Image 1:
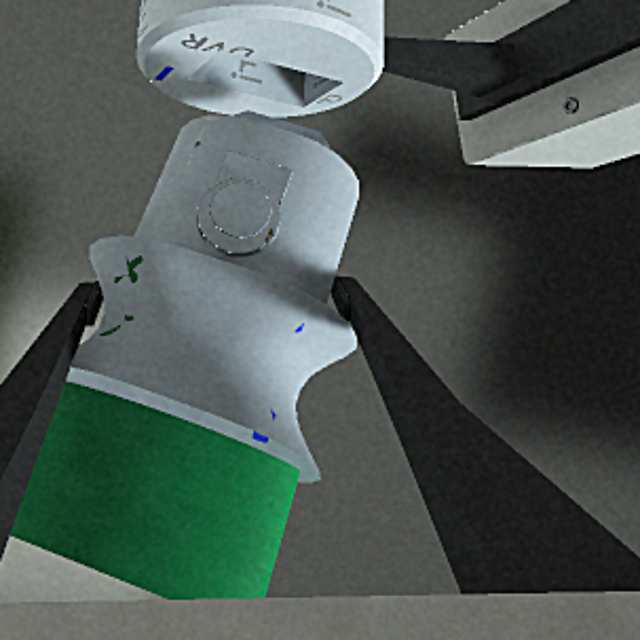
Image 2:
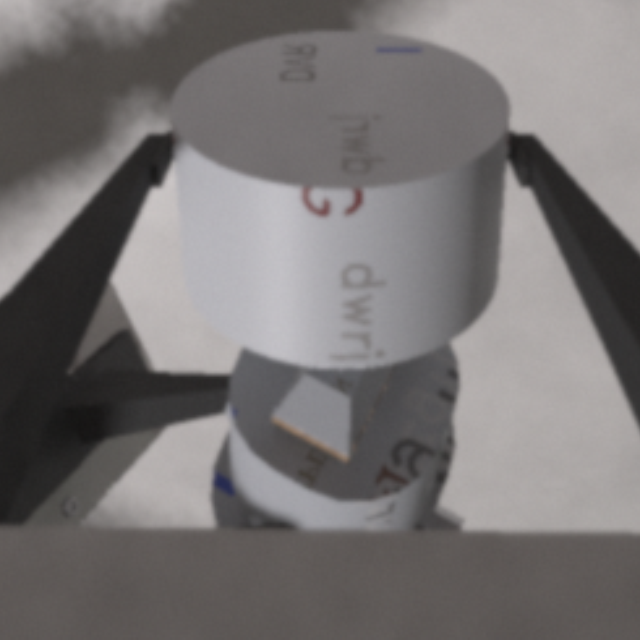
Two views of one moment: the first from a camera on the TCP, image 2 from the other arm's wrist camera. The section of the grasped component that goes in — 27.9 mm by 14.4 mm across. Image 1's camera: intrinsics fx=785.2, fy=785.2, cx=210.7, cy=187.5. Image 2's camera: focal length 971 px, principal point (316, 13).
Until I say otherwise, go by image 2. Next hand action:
Swing the grasped component's tail end 3.7° to the right and 19.4° nearer to the camera, pivoting on its tip. Turn it 26.5° clockwise, as seen from its tail end. Move the grasped component 5 mm further from the camera. Then push it straight in.
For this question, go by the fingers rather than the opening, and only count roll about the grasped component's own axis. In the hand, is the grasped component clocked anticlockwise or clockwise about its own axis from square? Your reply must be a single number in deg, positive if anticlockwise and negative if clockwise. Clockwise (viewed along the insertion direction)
-1.3
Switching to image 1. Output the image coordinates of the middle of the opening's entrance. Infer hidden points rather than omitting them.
(265, 80)
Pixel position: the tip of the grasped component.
(282, 131)
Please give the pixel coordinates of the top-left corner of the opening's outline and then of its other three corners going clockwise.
(187, 79), (219, 49), (344, 82), (303, 107)
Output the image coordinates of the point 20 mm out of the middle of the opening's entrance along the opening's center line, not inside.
(261, 164)
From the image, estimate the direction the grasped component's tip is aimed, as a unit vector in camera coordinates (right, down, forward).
[0.33, -0.83, 0.45]
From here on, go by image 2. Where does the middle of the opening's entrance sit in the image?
(351, 275)
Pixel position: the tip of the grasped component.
(349, 346)
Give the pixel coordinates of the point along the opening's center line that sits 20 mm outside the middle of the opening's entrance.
(351, 366)
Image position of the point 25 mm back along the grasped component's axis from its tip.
(341, 413)
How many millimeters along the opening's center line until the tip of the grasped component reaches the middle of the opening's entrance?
11 mm
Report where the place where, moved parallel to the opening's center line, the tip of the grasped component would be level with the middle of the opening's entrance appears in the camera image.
(350, 292)
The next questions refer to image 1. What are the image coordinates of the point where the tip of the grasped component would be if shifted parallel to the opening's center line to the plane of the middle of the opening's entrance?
(283, 84)
